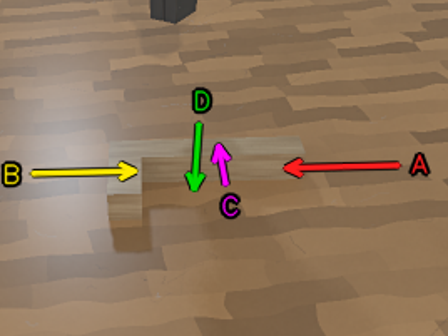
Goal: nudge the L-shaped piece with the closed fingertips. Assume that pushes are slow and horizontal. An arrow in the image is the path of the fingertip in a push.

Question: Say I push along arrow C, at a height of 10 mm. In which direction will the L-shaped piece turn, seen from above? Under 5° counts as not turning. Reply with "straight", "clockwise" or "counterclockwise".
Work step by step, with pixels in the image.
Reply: The push goes from [225, 183] to [218, 146].
In the image, it goes mostly up.
The center of mass is at [186, 166].
The push's line passes right of the center of mass.
Pushing up, right of the center of mass, turns it counterclockwise.
Answer: counterclockwise
